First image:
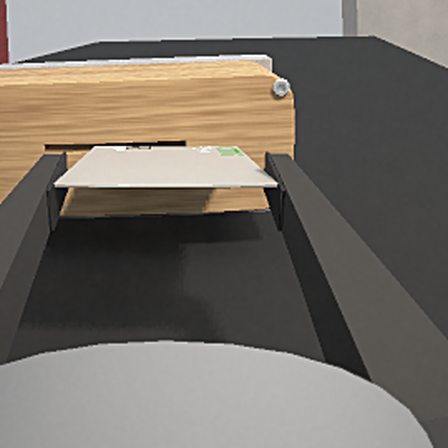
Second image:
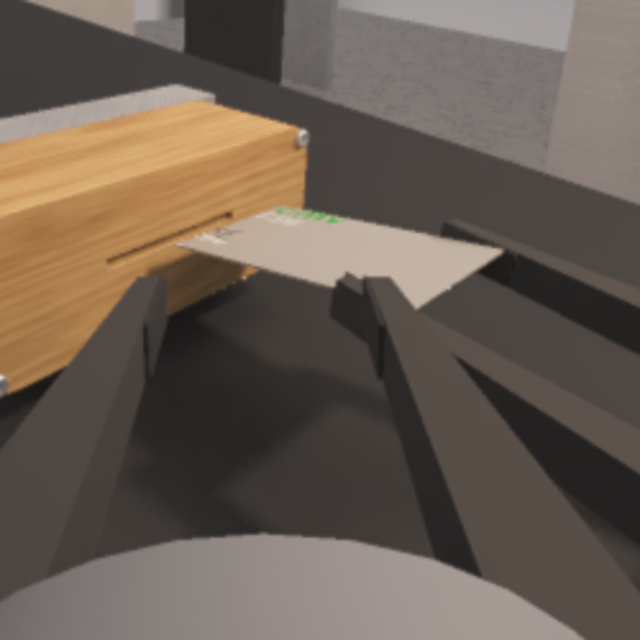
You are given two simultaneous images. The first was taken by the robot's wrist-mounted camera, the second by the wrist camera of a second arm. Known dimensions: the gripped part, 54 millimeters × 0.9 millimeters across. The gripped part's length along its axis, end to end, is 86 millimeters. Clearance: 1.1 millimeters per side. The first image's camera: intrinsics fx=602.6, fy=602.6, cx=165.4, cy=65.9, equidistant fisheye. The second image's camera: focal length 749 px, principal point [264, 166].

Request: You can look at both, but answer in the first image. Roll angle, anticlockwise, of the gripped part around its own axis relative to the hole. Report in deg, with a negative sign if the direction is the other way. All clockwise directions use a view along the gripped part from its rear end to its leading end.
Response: -2
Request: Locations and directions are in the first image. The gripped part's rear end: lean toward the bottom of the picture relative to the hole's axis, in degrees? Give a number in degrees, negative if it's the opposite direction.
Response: -8
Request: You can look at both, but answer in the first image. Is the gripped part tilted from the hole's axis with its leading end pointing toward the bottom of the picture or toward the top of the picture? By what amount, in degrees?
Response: down, 8°
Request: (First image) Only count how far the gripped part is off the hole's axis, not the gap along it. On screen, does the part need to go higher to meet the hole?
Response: No
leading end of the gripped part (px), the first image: [165, 147]
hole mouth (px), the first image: [114, 147]
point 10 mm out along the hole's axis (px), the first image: [112, 153]
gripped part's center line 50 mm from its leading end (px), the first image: [165, 165]
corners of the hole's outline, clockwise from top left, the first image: [44, 145], [185, 141], [185, 148], [44, 153]
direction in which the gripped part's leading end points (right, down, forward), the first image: [0.00, 0.03, 1.00]
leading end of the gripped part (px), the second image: [232, 224]
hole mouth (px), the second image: [174, 238]
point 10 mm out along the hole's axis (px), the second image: [195, 247]
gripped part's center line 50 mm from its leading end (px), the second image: [353, 252]
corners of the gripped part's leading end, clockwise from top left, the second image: [179, 242], [279, 206], [279, 208], [179, 245]
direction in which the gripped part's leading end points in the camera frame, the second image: [-0.76, -0.12, 0.64]
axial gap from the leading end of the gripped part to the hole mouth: 8 mm
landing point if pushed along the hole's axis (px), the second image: [217, 218]
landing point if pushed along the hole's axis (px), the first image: [165, 142]
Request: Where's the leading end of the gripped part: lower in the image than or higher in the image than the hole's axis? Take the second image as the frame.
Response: higher
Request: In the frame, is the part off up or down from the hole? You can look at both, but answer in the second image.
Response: up
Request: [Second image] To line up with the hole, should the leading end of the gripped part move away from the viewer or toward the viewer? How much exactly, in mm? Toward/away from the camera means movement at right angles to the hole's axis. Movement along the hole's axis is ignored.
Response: toward, 17 mm
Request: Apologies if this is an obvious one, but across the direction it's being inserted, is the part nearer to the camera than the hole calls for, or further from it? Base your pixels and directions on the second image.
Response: further
